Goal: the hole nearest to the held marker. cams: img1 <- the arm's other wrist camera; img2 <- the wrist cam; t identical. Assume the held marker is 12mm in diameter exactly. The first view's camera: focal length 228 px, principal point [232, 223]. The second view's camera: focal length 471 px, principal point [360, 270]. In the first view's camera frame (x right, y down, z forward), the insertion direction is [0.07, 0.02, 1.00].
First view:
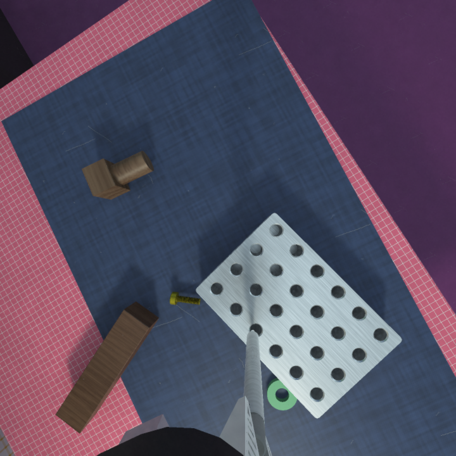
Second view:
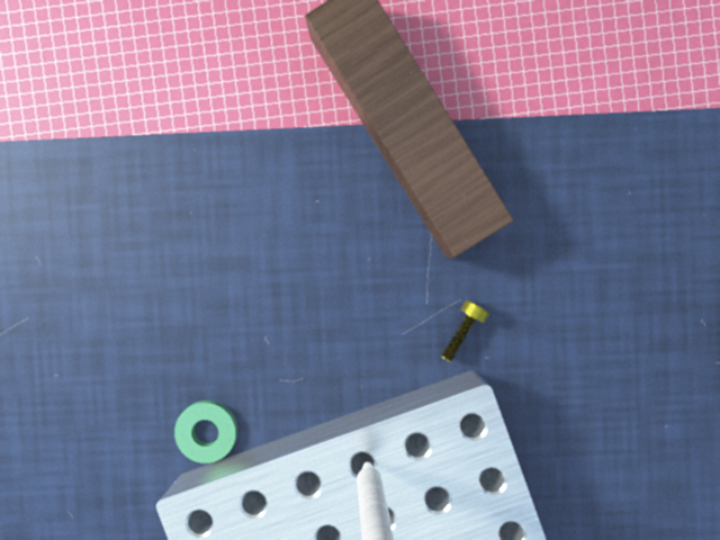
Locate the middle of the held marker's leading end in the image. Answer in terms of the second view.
[366, 461]
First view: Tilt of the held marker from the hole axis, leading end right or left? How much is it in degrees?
1° right
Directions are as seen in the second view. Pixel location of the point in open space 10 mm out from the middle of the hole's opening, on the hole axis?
[362, 474]
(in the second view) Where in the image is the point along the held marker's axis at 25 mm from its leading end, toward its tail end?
[370, 484]
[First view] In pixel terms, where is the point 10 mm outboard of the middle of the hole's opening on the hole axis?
[256, 334]
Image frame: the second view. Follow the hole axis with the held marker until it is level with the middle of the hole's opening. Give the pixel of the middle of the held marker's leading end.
[366, 460]
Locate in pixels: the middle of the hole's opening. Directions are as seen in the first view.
[255, 330]
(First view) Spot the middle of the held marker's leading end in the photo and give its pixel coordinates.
[252, 329]
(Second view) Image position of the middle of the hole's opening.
[362, 465]
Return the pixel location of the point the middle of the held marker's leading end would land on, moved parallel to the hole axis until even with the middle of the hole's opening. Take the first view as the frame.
[252, 329]
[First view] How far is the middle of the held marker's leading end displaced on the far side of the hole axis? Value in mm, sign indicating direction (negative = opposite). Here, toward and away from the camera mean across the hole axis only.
-1.1
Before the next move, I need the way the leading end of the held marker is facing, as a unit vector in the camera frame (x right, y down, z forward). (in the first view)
[0.09, 0.08, 0.99]
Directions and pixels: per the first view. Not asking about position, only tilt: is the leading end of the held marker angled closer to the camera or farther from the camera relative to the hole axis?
farther
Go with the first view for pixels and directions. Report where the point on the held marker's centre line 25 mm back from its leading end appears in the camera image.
[252, 339]
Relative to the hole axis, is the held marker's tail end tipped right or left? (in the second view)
right
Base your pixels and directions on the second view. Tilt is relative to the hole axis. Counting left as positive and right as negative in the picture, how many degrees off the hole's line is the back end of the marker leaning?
-3°
